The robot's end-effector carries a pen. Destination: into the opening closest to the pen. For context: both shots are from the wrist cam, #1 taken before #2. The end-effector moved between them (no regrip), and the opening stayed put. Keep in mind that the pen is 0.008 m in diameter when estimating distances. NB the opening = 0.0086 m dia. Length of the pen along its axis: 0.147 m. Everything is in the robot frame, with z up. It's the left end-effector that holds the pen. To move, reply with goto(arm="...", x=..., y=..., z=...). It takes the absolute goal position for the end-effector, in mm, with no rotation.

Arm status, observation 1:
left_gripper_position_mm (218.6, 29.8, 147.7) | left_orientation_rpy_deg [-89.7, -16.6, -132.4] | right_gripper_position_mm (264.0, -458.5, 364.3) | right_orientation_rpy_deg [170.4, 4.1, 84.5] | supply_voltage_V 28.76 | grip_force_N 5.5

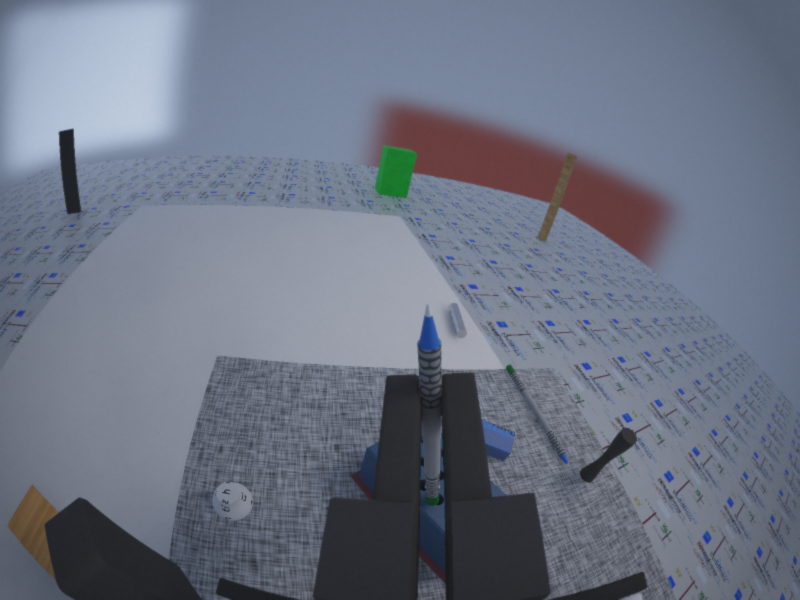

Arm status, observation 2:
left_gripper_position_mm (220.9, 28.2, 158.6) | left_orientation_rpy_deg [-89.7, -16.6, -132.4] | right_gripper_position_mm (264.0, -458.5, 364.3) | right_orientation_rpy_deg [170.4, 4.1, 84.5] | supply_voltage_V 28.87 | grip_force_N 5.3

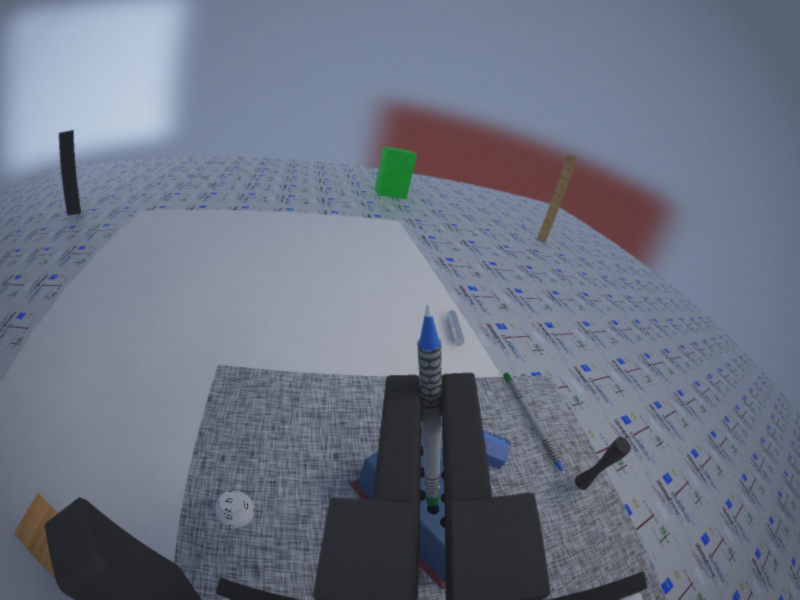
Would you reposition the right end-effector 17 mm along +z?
goto(arm="right", x=264.0, y=-458.5, z=381.3)
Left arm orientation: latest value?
[-89.7, -16.6, -132.4]
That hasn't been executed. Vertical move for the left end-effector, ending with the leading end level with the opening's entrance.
goto(arm="left", x=220.9, y=28.2, z=146.6)
